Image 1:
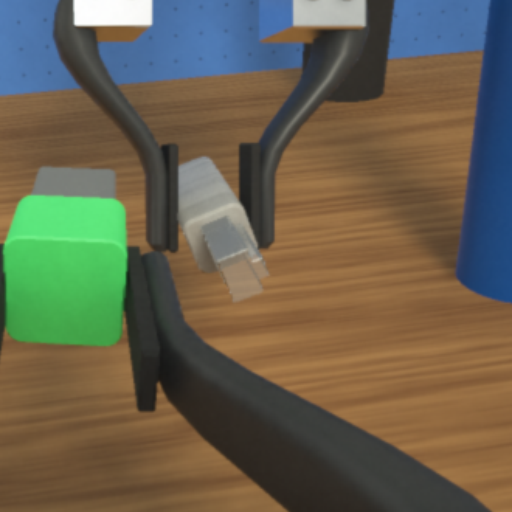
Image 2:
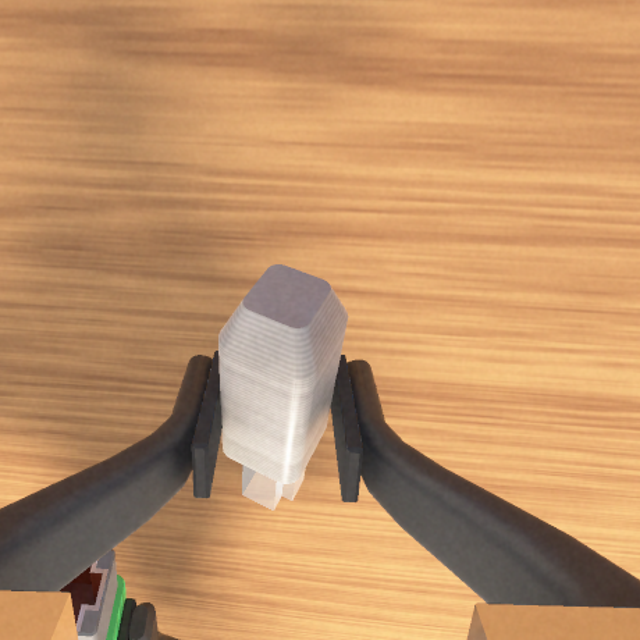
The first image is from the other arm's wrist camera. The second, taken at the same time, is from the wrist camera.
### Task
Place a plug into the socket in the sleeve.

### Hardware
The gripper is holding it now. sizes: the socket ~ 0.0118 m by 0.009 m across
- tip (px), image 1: (241, 277)
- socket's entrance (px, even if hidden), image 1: (76, 204)
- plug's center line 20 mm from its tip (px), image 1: (215, 230)
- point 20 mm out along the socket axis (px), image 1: (81, 164)
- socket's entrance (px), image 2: (65, 586)
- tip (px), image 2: (272, 478)
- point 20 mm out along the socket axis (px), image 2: (53, 535)
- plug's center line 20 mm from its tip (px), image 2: (277, 419)
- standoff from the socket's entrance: 9.3 mm
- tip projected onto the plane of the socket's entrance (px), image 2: (264, 501)
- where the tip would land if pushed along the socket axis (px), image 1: (250, 302)

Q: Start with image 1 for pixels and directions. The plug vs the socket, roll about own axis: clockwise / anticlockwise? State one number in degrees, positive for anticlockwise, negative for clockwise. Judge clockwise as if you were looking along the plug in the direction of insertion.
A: -25

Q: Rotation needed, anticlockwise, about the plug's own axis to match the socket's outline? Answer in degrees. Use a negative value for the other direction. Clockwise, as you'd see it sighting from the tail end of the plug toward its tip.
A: 25

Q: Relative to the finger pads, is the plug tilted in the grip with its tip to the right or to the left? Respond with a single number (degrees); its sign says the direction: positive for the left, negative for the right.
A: 2

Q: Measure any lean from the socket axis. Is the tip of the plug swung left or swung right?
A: It's swung right.

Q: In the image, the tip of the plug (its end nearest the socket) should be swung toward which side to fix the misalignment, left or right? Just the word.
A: left

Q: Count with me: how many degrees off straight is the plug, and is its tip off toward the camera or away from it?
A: 3 degrees, away from the camera.

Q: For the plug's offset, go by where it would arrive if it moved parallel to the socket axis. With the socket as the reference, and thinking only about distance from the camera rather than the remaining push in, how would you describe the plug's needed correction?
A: Closer to the camera
